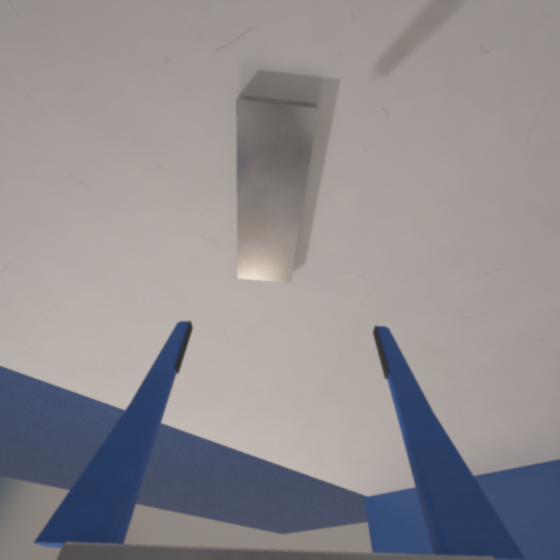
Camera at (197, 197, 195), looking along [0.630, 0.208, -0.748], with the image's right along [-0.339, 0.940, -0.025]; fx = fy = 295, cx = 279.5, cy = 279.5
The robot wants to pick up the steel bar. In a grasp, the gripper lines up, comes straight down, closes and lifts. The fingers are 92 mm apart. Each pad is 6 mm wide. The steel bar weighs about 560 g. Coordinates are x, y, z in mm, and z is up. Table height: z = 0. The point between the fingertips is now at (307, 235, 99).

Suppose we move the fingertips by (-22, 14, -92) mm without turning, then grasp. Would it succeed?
No

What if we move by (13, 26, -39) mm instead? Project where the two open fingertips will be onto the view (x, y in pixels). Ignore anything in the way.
(243, 299) and (384, 302)

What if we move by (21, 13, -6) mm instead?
(211, 344) and (371, 348)

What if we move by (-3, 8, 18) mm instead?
(200, 355) and (400, 360)

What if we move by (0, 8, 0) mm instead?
(207, 327) and (386, 332)
